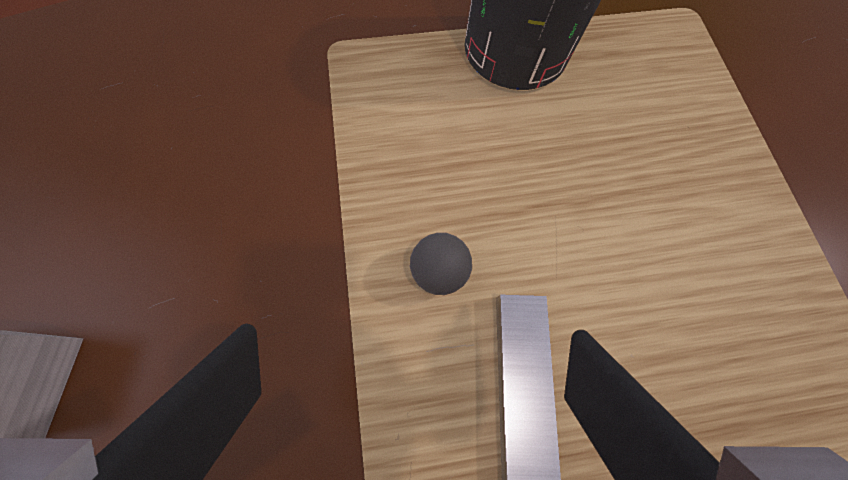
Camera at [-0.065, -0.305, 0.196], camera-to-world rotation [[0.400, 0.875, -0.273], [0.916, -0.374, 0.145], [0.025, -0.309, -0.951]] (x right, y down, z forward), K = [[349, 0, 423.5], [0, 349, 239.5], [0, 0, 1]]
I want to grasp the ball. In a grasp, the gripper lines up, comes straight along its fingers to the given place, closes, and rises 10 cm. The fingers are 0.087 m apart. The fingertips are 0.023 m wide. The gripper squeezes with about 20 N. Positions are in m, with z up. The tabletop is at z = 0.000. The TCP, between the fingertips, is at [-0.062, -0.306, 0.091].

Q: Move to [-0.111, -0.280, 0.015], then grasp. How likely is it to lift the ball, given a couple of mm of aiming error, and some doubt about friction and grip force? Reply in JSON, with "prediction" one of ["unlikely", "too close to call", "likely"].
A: {"prediction": "likely"}
